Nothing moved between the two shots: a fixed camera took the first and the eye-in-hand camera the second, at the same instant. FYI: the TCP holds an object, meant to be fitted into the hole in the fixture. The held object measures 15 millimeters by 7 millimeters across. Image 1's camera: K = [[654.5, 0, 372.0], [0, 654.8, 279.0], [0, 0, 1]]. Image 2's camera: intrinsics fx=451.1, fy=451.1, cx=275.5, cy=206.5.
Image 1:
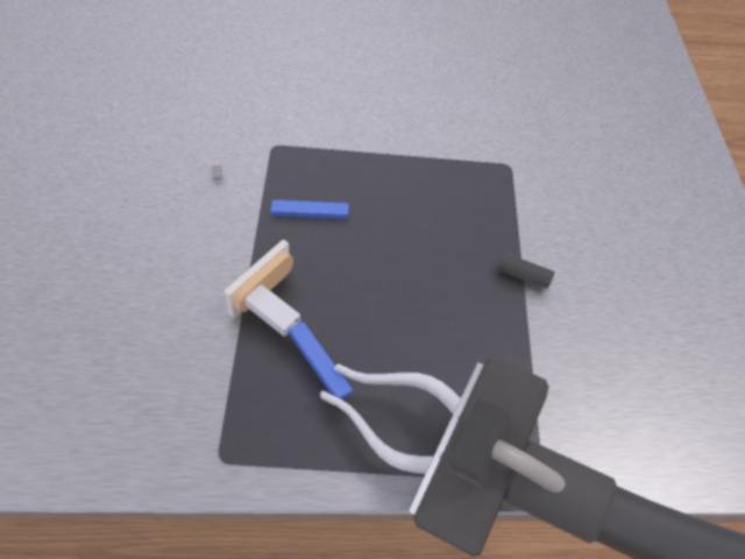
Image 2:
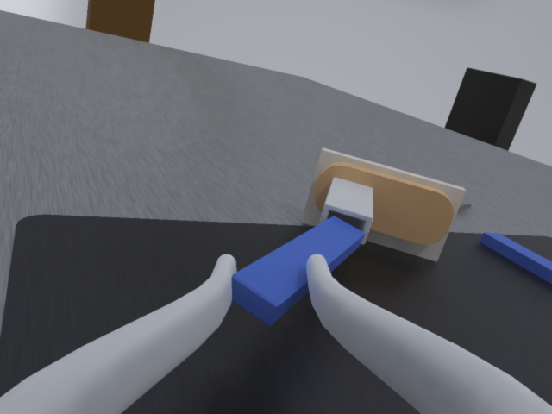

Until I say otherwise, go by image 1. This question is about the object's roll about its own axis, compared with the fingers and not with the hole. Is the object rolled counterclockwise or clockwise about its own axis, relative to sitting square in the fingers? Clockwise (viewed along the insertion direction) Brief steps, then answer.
Across its tip, its midline runs from (289, 330) to (302, 324)
Square in the fingers, that would run from (289, 331) to (301, 322)
So it's rolled about 24° clockwise
=> Clockwise
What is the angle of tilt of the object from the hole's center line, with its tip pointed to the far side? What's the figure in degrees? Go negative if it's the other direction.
+7
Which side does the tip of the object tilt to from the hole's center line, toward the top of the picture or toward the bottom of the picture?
Up
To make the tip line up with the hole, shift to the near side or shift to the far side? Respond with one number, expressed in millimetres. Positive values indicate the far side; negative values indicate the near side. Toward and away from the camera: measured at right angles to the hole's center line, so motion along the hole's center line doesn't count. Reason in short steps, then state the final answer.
Image 1: tip at (295, 327), hole at (292, 325)
Image 2: tip at (346, 231), hole at (344, 224)
Let g be the gap along the axis, d the offset away from image 1's camera, and s the offset downward in image 1
s ≈ -0.8 mm
In image 1 it looks 3.1 mm out along the axis: 0.94 g + 0.35 d = 3.1
In image 2 it looks 2.6 mm out along the axis: 0.33 g + 0.92 d + 0.22 s = 2.6
Solving: g = 2.5 mm, d = 2.1 mm
=> -2.1
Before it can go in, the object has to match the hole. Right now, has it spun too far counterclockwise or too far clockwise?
clockwise
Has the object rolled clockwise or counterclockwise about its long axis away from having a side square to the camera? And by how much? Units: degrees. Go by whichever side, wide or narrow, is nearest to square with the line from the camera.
Unclear from this view: somewhere between 27° clockwise and 6° counterclockwise. A closer look or another angle would help.
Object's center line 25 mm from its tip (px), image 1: (310, 347)
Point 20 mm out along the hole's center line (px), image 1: (308, 338)
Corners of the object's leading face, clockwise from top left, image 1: (289, 328), (302, 322), (301, 325), (288, 331)
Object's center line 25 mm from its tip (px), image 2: (325, 246)
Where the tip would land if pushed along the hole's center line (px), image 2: (346, 229)
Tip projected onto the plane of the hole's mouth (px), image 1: (293, 325)
